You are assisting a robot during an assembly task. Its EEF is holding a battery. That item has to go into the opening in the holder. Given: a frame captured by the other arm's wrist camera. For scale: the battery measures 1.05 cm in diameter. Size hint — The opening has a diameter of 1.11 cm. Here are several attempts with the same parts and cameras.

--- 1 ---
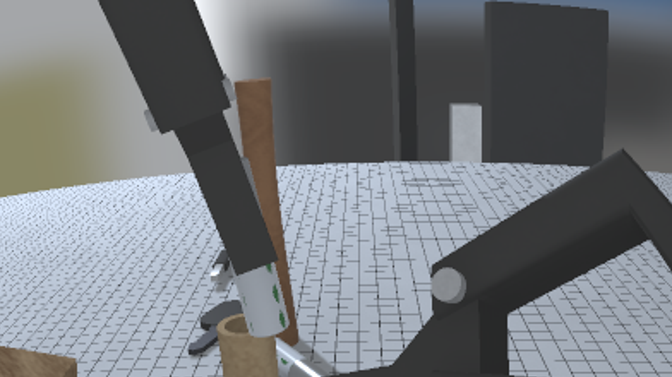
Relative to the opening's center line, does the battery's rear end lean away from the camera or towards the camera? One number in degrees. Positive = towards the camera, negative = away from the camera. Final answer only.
-2
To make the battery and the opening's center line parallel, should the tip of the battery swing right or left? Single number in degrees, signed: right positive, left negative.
-8
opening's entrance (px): [245, 324]

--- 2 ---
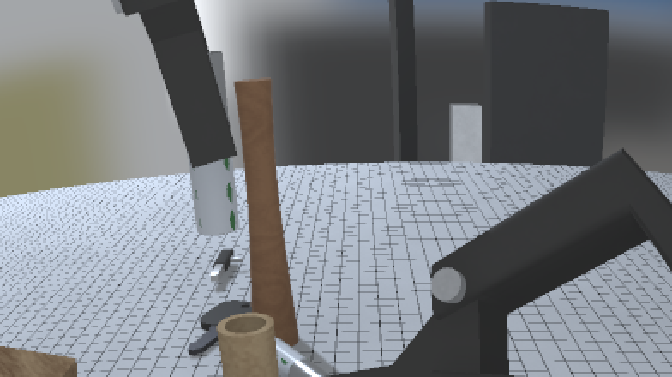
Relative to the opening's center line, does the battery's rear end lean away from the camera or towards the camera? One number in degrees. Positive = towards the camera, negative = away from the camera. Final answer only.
0
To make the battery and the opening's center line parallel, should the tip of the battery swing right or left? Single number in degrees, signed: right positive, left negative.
0
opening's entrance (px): [245, 324]

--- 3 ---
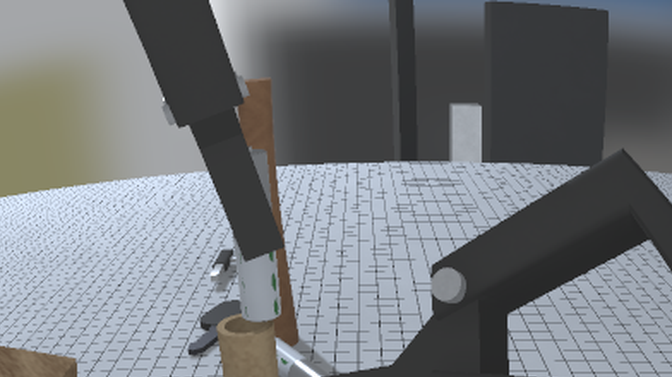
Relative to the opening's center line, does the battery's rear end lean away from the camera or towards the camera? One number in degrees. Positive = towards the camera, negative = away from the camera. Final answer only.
-2
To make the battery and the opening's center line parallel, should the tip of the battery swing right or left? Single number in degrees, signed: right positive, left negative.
0
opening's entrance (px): [245, 324]

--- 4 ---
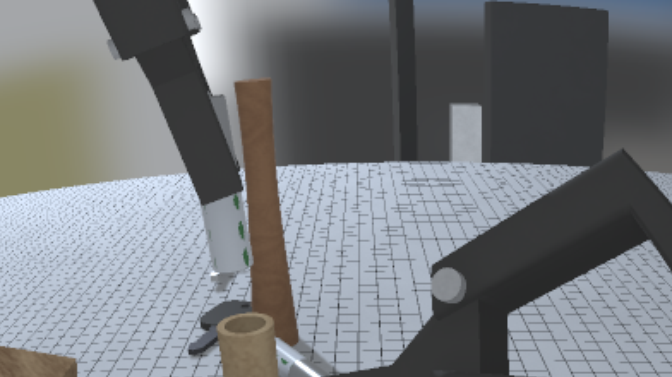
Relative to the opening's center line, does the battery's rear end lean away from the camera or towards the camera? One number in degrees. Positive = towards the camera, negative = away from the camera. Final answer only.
-2
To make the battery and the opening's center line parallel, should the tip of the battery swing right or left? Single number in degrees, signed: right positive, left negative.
-4
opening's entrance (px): [245, 324]

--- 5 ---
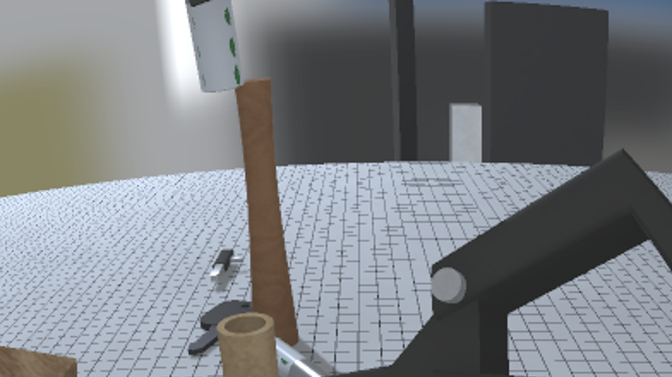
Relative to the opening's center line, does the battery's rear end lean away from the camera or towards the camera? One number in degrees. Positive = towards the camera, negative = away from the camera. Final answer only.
4
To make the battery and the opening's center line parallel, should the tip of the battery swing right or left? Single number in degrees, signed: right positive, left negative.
-4
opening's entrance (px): [245, 324]
